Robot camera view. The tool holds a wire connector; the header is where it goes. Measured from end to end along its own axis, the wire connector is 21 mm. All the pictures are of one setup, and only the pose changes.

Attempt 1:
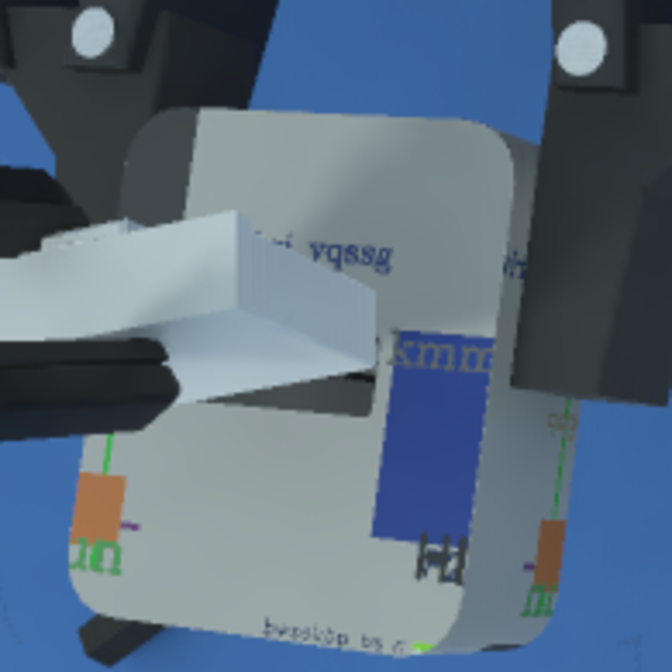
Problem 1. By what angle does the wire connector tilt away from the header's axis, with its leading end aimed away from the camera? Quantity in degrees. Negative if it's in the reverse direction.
1

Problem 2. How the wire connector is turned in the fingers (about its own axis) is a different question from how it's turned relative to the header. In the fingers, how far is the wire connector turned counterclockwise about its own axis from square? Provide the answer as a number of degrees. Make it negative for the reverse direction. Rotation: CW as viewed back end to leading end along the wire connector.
-26

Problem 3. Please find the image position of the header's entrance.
(254, 366)

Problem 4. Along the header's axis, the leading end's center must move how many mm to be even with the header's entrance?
9.9 mm

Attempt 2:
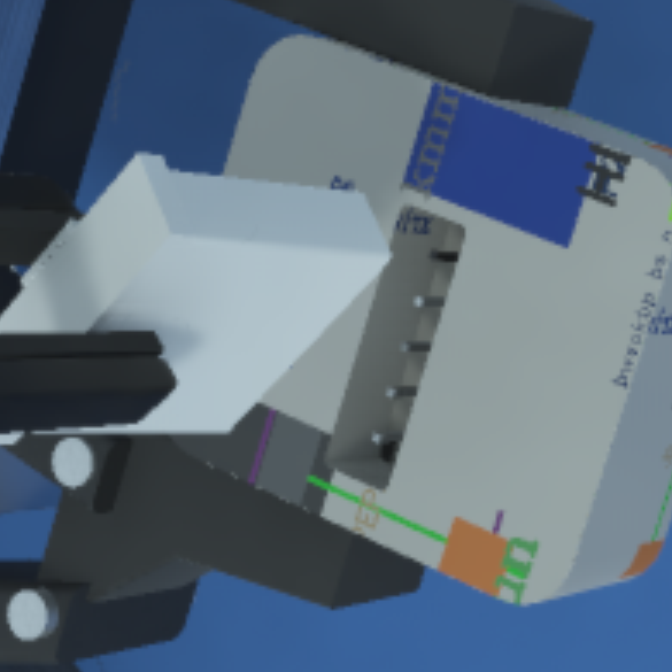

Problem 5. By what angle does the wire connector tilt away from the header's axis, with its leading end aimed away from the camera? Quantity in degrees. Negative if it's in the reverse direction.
-15

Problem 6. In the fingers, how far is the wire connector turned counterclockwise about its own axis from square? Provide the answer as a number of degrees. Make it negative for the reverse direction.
1

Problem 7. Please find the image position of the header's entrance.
(394, 347)

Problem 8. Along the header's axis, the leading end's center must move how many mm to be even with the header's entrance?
15.3 mm

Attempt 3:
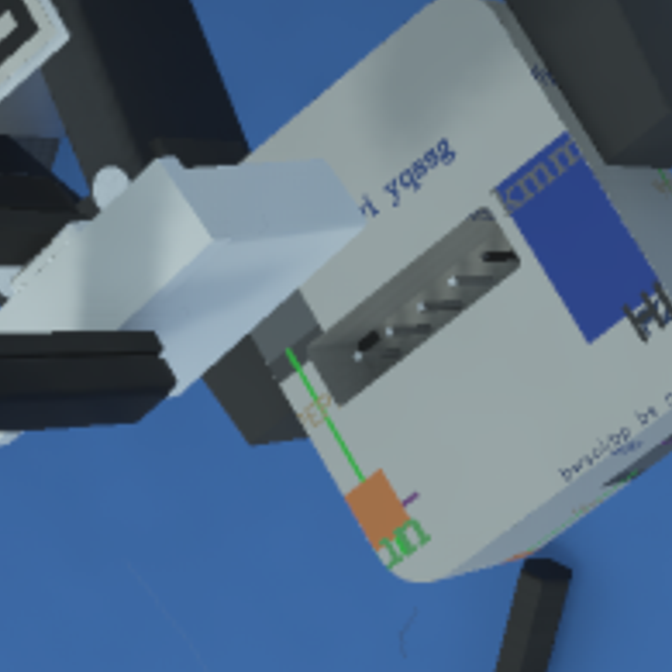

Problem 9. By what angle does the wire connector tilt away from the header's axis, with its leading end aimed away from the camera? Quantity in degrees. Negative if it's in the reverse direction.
1

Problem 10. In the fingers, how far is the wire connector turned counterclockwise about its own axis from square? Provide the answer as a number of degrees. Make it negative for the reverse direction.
0

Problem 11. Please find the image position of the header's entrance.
(411, 307)

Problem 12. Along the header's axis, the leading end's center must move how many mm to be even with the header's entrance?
28.8 mm

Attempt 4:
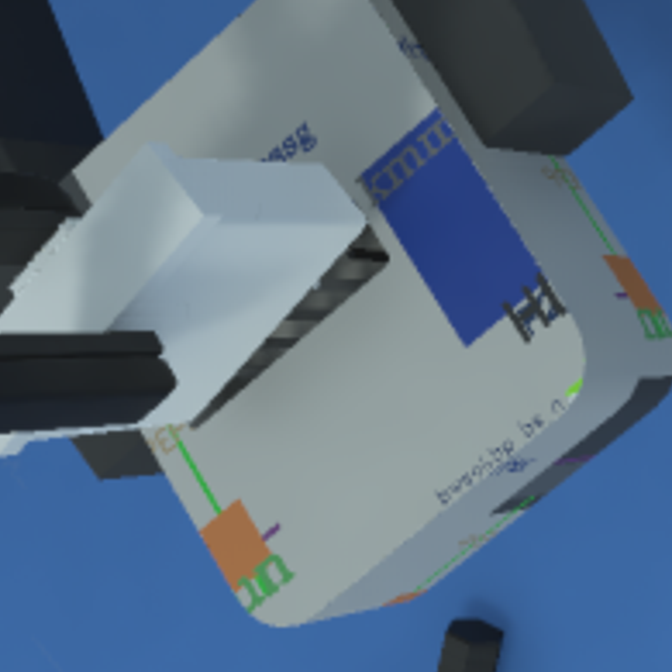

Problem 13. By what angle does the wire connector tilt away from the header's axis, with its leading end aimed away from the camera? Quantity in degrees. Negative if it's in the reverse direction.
-1

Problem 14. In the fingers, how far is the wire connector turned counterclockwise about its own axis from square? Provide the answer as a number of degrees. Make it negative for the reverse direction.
7

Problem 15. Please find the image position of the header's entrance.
(270, 314)

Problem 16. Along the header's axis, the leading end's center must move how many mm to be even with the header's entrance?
4.8 mm

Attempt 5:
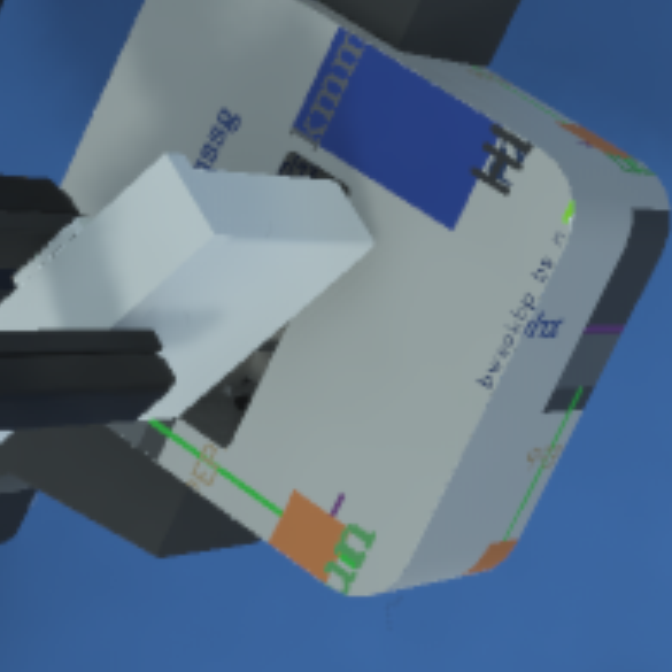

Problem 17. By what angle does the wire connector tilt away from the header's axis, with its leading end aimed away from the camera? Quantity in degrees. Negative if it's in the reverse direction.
0

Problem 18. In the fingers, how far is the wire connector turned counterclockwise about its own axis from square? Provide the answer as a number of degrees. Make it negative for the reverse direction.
0

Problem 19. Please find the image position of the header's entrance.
(258, 300)

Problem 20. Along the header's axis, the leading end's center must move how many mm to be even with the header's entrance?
0.4 mm

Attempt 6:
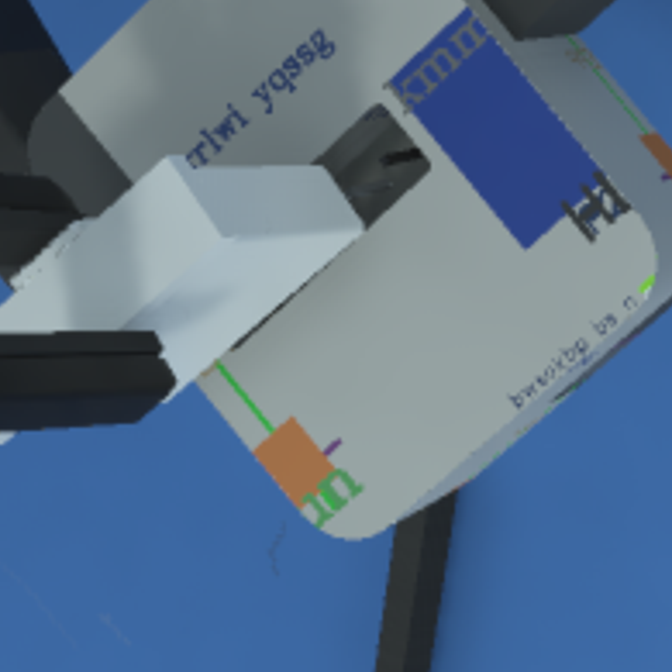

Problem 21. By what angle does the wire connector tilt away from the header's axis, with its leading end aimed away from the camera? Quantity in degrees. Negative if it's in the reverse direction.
-2

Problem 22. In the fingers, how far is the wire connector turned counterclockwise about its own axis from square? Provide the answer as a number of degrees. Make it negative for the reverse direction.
0

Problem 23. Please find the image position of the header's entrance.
(304, 228)

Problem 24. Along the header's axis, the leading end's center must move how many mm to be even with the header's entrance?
1.2 mm

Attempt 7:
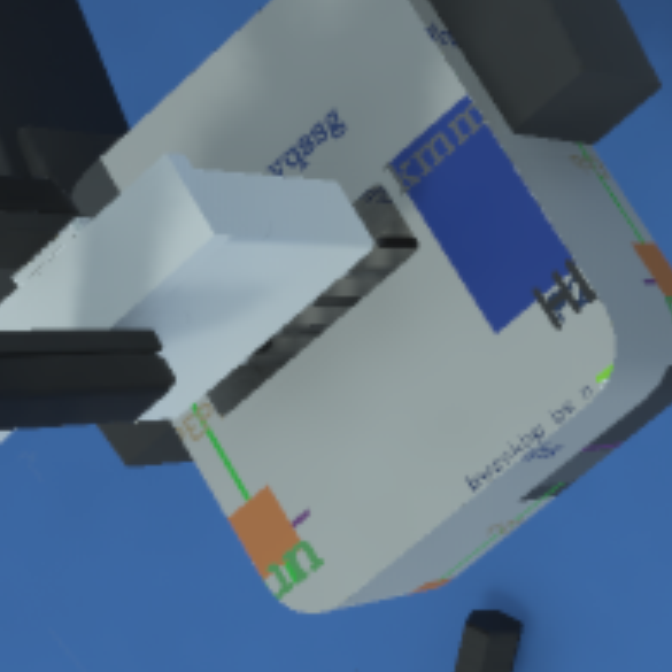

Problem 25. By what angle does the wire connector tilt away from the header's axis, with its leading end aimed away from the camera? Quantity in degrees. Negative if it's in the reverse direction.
0

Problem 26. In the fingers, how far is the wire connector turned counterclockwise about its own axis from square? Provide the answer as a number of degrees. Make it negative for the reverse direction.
0

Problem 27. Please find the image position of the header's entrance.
(299, 301)

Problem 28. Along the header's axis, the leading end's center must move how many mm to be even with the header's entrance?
5.7 mm

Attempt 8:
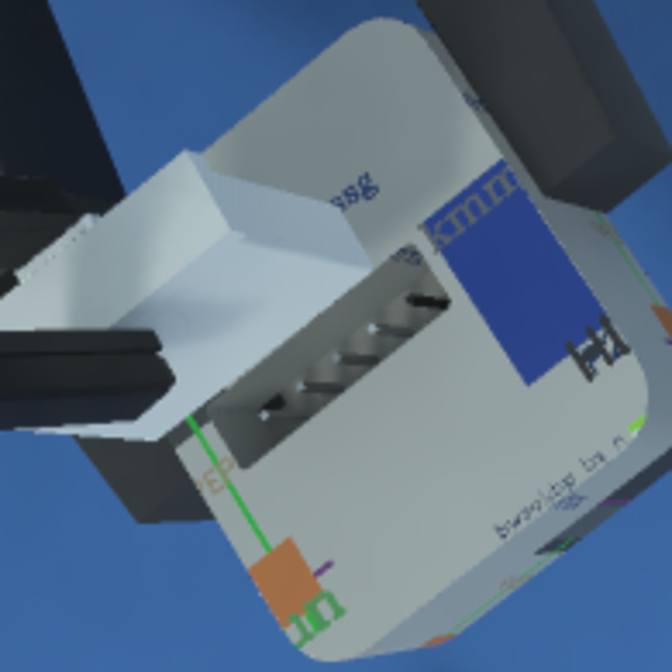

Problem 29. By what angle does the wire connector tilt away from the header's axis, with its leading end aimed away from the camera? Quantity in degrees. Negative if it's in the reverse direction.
-2

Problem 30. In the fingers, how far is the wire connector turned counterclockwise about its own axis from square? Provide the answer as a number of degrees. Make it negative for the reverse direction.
0

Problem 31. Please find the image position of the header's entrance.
(327, 357)

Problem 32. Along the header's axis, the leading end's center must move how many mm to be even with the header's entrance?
11.7 mm
